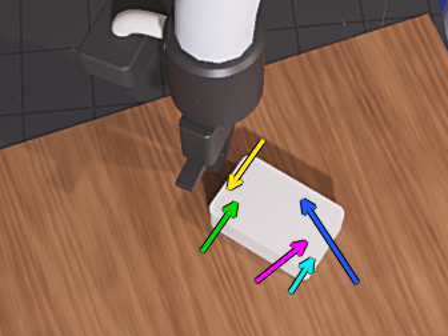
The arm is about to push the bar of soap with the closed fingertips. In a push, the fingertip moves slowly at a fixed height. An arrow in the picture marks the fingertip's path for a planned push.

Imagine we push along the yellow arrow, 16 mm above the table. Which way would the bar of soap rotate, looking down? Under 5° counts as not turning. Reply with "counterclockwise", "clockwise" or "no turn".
counterclockwise

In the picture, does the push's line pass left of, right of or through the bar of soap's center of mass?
Left of it

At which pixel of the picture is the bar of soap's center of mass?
[276, 217]

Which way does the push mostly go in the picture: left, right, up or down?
down

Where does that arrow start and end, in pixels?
From [262, 141] to [229, 187]
